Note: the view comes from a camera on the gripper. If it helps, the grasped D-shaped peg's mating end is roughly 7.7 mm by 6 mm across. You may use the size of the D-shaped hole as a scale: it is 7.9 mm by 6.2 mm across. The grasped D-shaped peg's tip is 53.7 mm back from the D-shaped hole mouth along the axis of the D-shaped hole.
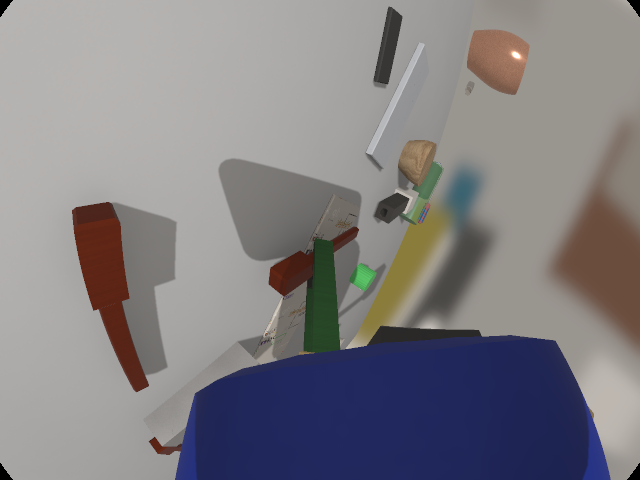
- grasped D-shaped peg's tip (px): [355, 231]
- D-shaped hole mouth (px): [384, 212]
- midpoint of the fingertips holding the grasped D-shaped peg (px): [320, 253]
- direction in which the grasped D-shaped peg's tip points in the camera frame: [0.59, -0.34, 0.74]
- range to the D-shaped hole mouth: 21.2 cm
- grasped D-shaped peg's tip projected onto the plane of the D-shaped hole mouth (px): [384, 212]

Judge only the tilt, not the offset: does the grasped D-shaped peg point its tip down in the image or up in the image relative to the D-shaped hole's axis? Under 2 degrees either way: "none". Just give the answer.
none

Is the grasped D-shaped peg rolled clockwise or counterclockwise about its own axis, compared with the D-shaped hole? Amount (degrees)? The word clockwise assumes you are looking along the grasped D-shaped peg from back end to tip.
Can't tell exactly from this view: somewhere between 14.0 degrees clockwise and 15.0 degrees counterclockwise. A closer look or another angle would help.
